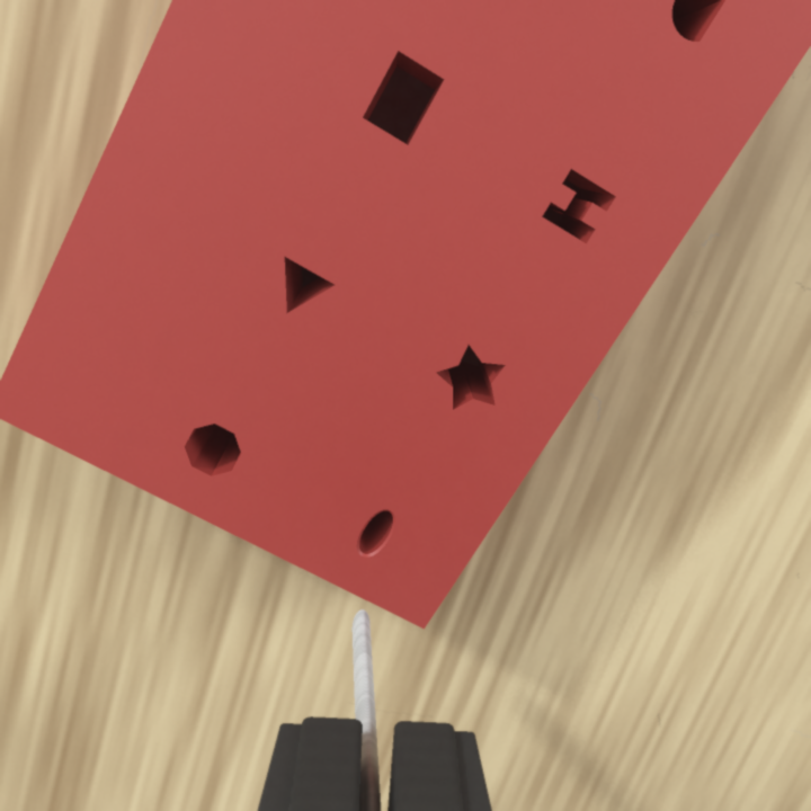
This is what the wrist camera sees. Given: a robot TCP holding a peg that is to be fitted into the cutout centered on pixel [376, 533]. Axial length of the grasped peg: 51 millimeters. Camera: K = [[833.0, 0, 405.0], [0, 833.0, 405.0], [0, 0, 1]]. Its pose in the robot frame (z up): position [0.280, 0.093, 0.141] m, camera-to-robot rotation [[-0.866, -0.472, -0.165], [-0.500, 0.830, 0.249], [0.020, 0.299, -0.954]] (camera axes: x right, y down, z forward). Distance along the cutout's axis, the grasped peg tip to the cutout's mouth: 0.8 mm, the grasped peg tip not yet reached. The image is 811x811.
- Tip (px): x=361, y=627
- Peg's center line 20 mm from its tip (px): x=365, y=728
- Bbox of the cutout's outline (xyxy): [359, 511, 393, 555]
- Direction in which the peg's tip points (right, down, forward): [-0.08, -0.47, 0.88]
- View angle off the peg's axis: 43 degrees
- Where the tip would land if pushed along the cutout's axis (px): x=361, y=624
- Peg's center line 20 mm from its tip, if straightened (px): x=356, y=708
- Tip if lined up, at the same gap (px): x=376, y=535
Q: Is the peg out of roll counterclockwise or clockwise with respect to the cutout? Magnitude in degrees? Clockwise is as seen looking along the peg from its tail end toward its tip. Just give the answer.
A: 26 degrees counterclockwise
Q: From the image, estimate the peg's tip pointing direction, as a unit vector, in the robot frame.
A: [0.14, -0.13, -0.98]
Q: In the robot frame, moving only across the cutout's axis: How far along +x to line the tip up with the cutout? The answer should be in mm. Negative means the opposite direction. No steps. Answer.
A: 5.8
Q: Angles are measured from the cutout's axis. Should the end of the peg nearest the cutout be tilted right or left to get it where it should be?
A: right
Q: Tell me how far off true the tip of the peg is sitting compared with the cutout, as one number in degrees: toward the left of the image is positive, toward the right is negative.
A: 4°
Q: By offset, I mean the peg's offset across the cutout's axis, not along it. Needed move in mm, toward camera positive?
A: 16.1 mm
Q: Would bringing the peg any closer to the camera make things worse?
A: No
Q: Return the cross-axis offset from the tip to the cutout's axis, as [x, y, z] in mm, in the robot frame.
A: [5.8, -15.1, 0.0]
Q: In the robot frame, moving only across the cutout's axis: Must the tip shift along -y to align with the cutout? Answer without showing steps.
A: Yes
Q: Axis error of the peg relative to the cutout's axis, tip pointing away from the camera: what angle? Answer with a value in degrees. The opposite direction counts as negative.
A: -10
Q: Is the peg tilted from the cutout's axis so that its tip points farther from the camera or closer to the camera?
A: Closer
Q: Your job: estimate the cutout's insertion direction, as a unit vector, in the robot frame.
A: [0.00, 0.00, -1.00]
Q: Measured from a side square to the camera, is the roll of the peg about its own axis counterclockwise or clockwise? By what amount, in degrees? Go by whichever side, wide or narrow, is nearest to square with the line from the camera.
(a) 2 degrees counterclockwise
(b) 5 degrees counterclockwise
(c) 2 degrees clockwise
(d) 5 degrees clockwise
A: d
